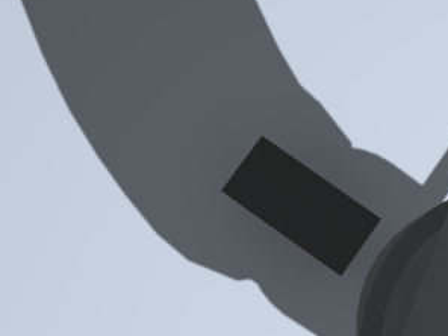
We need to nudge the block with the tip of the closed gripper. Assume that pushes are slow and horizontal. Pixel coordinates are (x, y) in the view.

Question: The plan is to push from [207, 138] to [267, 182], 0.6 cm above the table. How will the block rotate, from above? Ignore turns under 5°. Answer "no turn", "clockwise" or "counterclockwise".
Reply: no turn
